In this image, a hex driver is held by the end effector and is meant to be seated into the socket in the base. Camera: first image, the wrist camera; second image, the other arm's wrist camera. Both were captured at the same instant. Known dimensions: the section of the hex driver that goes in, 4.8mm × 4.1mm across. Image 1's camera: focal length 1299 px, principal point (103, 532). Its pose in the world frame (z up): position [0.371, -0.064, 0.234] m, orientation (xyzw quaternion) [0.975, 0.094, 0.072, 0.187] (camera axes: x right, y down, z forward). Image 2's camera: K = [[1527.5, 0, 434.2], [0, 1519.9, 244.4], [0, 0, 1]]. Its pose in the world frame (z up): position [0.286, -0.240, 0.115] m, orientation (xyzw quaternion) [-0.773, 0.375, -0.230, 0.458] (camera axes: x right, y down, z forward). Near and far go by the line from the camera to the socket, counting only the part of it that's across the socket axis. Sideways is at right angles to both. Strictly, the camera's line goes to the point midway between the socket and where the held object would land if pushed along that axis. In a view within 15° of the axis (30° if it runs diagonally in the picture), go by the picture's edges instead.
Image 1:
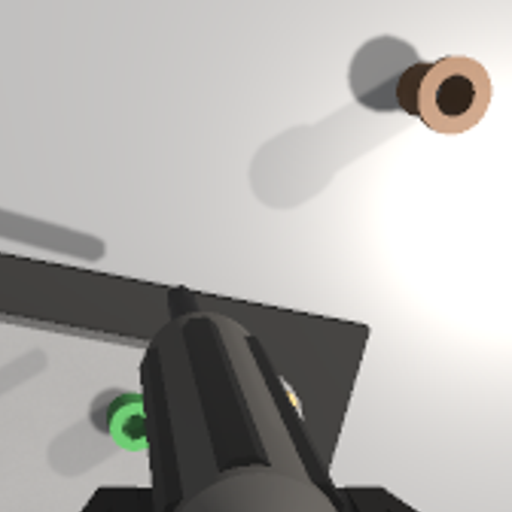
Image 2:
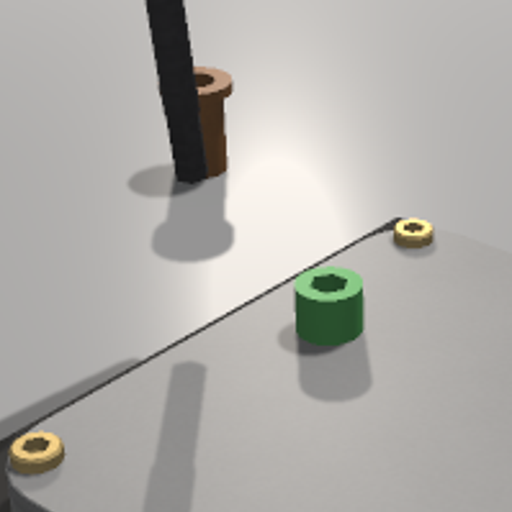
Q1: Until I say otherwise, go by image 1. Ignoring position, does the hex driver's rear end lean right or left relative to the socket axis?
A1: Left
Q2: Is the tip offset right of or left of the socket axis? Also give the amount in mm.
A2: 17.2 mm right
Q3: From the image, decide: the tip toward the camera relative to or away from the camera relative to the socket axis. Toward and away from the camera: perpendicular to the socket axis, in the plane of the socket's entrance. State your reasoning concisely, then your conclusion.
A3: Image 1: tip at (180, 298), socket at (135, 427)
Image 2: tip at (192, 176), socket at (328, 283)
Let g be the gap along the axis, d the offset away from image 1's camera, and s the offset to the right in image 1
s ≈ 17.2 mm
In image 1 it looks -16.7 mm out along the axis: 0.33 g + 0.94 d - 0.11 s = -16.7
In image 2 it looks 15.0 mm out along the axis: 0.87 g - 0.01 d + 0.5 s = 15.0
Solving: g = 7.1 mm, d = -18.3 mm
So: Toward
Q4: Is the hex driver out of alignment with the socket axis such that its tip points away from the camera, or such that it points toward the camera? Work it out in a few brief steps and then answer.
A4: If it were straight, the hex driver would be seen about 15° from end-on
It's seen about 11° from end-on
Its rear end leans 15 - 11 = 4° toward the camera, so its tip points away from the camera
So: Away
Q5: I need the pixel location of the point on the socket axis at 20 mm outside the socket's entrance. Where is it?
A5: (151, 464)
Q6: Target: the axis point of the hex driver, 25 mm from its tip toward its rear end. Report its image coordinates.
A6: (189, 330)
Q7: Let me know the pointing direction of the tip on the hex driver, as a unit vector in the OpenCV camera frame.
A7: [0.00, -0.36, 0.93]
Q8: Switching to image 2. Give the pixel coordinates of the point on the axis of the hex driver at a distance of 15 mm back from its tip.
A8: (176, 77)
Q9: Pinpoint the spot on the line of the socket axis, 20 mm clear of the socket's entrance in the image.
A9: (325, 142)
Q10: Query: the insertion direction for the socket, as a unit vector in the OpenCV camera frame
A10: [-0.01, 0.88, 0.48]
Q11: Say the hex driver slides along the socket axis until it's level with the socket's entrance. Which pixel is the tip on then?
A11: (196, 223)
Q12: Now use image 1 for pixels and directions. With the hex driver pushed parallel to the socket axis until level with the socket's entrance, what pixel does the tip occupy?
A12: (173, 289)
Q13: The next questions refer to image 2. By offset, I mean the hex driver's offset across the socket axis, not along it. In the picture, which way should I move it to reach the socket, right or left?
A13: right
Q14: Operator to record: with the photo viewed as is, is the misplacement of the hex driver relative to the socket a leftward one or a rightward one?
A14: Leftward
